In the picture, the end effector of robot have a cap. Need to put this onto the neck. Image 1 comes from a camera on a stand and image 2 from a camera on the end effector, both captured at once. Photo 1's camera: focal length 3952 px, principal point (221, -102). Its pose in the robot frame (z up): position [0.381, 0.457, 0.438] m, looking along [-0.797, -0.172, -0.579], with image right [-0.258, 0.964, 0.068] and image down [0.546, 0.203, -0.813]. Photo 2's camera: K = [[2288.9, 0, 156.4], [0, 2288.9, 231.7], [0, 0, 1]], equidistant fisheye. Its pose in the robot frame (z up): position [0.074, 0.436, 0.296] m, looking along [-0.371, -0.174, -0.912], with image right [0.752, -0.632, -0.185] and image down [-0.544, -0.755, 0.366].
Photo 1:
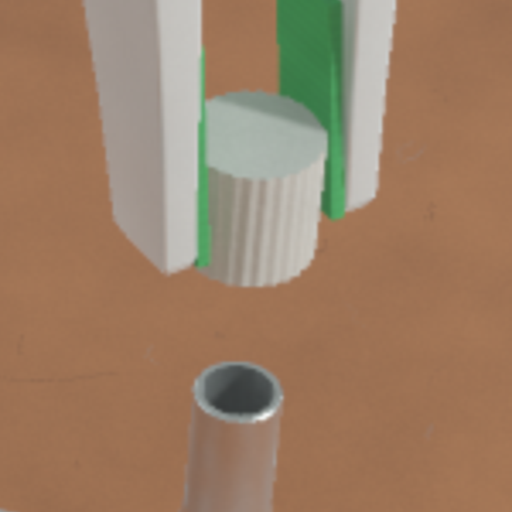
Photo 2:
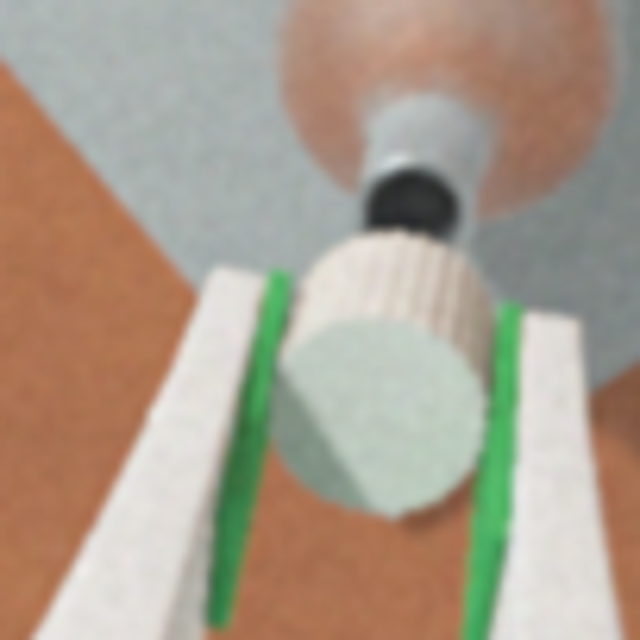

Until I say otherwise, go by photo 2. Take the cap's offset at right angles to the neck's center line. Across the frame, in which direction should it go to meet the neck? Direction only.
left
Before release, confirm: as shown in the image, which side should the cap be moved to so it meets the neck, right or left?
Left
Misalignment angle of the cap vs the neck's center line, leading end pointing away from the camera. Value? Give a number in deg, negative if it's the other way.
0
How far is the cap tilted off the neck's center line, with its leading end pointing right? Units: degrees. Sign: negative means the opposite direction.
0
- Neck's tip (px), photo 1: (238, 390)
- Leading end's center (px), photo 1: (246, 241)
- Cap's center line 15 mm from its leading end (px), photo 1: (254, 147)
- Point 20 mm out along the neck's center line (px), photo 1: (249, 271)
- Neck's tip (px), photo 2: (412, 216)
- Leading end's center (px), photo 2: (395, 328)
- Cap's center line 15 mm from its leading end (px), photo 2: (378, 405)
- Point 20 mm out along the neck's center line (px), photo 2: (393, 300)
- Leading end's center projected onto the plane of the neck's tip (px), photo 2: (419, 221)
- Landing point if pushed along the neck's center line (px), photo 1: (232, 389)
